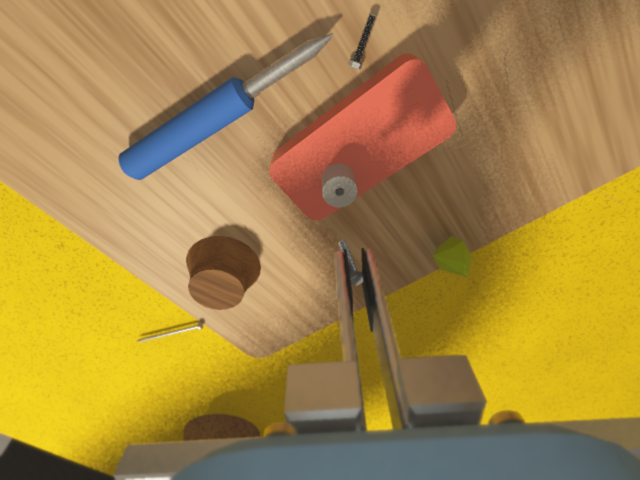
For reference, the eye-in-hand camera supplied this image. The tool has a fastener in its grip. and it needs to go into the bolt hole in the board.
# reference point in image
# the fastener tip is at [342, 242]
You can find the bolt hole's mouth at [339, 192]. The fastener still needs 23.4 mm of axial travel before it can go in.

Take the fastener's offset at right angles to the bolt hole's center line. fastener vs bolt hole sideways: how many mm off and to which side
1.3 mm, left
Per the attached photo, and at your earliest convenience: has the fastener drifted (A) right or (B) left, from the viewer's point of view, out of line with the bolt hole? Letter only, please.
B
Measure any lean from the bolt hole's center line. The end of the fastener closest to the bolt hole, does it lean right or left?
It leans left.
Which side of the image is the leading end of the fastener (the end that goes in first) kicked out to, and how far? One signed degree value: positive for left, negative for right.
10°
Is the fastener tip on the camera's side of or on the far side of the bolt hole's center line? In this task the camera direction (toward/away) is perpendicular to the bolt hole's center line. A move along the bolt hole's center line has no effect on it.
far side
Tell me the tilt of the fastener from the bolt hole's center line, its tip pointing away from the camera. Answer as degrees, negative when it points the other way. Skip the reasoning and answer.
-9
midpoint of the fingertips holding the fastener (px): [354, 267]
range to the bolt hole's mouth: 14.3 cm
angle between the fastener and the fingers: 17°
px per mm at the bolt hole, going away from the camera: 2.3
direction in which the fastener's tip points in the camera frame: [-0.21, -0.68, 0.71]
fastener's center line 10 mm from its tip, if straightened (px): [344, 260]
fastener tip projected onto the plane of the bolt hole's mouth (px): [338, 208]
